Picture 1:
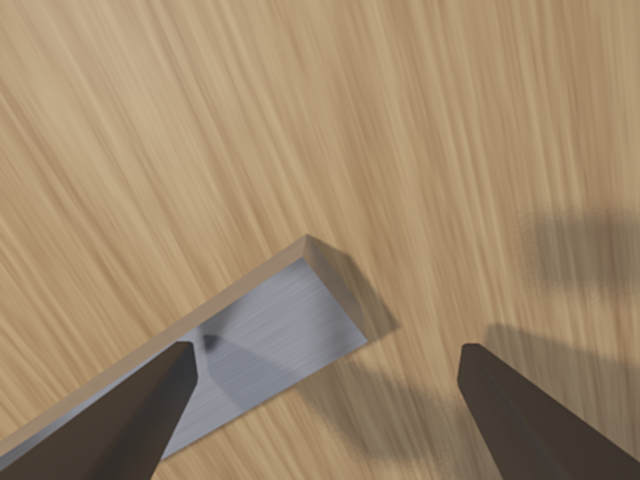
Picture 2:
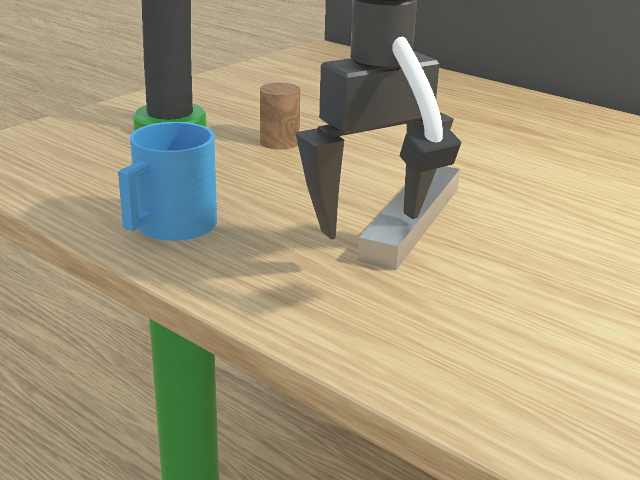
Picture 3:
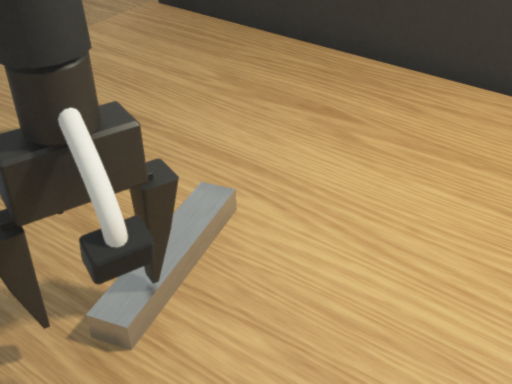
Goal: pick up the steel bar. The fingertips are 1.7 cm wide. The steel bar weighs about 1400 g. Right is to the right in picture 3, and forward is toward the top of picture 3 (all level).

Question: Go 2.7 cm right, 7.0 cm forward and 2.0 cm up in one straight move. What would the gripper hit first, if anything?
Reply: Nothing
